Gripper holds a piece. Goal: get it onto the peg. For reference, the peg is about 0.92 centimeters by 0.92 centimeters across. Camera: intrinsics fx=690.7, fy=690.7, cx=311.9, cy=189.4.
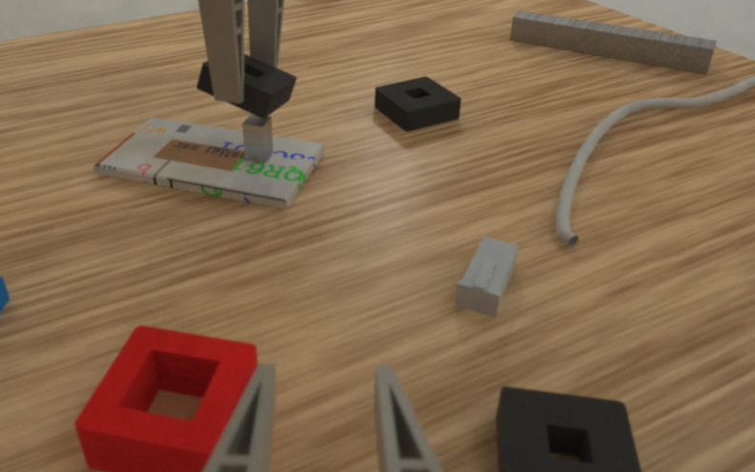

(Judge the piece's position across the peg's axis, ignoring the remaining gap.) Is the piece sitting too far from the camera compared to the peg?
Yes

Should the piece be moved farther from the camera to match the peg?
No

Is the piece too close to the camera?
No.

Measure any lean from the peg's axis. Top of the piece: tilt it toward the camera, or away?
Toward

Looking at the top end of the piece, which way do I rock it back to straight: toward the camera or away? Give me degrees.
Toward the camera, 2°

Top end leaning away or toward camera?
away

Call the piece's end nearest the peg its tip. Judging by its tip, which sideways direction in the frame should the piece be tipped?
Right

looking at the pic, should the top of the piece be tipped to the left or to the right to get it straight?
left

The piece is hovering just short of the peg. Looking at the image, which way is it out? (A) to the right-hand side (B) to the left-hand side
B
